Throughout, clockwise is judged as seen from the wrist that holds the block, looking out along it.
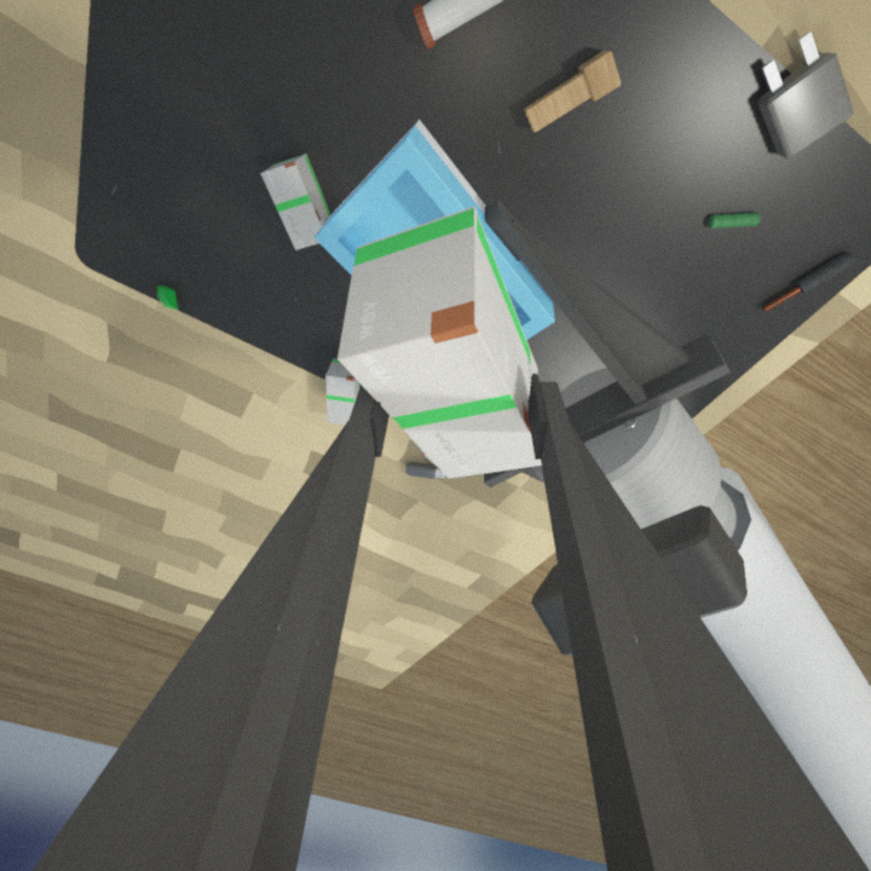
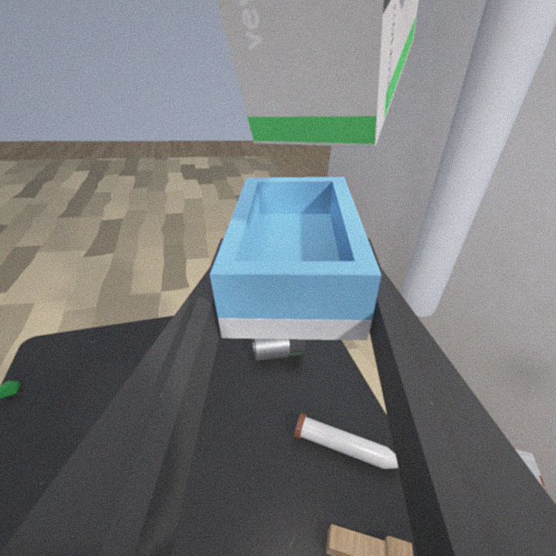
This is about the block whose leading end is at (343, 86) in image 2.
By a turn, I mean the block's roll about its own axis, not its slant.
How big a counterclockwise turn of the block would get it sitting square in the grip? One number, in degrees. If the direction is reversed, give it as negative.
-21
